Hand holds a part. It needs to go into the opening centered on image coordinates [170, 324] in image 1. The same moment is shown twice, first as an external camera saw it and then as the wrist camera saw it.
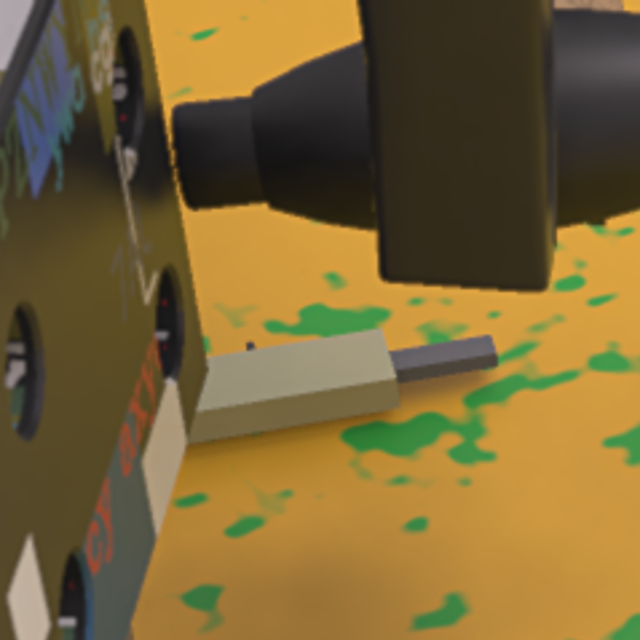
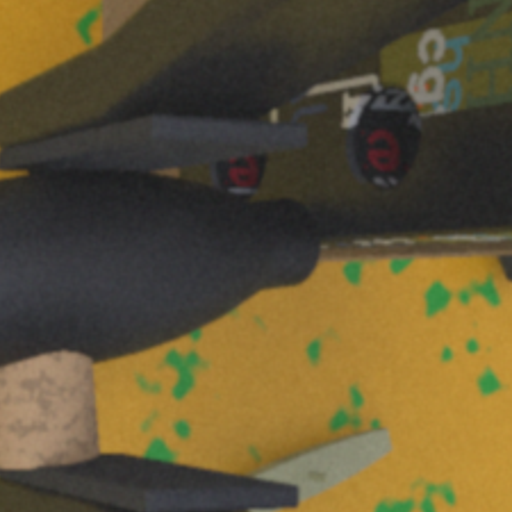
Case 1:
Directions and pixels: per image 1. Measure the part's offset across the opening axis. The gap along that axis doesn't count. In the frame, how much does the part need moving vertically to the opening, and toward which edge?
17 mm, toward the bottom edge
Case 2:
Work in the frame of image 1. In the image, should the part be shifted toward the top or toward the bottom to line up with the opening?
Toward the bottom
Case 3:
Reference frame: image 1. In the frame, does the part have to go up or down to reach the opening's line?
It has to go down in the frame.
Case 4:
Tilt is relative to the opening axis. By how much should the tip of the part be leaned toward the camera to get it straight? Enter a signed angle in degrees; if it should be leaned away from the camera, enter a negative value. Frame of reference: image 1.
-4°
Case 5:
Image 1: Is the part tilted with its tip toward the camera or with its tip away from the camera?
It's tilted 4° with its tip toward the camera.
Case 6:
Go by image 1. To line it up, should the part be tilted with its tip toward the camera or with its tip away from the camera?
Tilt it 4° with its tip away from the camera.
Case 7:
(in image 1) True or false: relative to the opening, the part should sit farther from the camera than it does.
False
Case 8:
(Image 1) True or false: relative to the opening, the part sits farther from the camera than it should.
True
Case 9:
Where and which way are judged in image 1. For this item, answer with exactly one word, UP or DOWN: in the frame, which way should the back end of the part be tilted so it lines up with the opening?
DOWN
